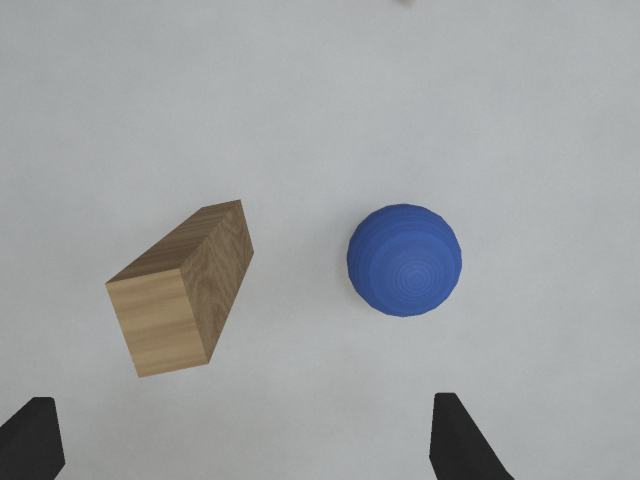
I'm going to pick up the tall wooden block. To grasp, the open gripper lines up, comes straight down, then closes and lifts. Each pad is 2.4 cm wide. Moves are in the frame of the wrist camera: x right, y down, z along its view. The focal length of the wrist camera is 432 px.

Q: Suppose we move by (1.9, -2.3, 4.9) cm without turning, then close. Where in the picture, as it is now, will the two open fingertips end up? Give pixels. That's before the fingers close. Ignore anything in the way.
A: (179, 321) and (446, 320)

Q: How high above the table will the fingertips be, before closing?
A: 9.1 cm

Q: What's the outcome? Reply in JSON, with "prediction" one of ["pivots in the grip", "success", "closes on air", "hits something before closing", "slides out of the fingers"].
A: {"prediction": "hits something before closing"}

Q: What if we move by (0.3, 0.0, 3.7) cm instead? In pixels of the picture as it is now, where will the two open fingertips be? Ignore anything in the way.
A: (126, 388) and (414, 385)

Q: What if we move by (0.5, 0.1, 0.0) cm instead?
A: (78, 434) and (449, 429)
